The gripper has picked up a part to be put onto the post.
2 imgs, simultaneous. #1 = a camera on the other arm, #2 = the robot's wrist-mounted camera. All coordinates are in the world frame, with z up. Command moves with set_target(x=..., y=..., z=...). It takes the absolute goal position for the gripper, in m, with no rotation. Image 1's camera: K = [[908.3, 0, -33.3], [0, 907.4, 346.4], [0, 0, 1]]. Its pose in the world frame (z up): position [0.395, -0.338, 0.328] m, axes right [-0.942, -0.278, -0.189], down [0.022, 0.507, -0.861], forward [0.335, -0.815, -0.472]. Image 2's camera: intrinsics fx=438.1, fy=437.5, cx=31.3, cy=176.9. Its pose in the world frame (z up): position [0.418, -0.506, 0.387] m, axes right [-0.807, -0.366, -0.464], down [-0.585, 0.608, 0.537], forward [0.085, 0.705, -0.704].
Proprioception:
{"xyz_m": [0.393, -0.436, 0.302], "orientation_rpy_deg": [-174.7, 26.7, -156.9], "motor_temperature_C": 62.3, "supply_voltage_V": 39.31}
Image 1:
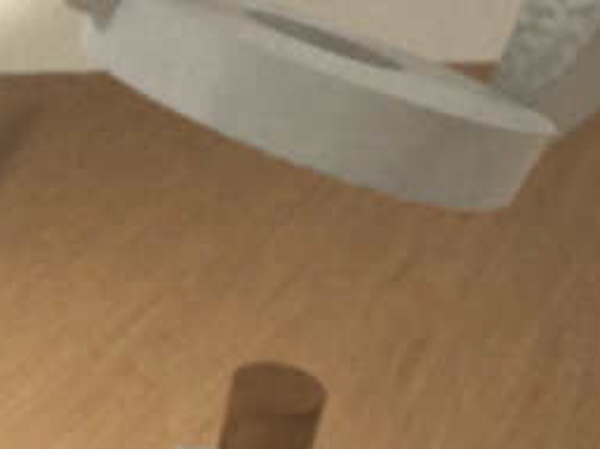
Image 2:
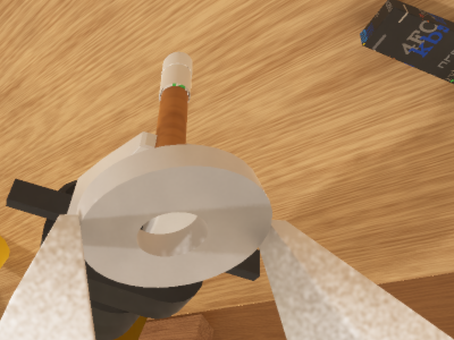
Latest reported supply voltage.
39.31 V

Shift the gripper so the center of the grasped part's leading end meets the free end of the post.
set_target(x=0.395, y=-0.427, z=0.274)

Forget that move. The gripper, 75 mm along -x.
set_target(x=0.318, y=-0.436, z=0.302)
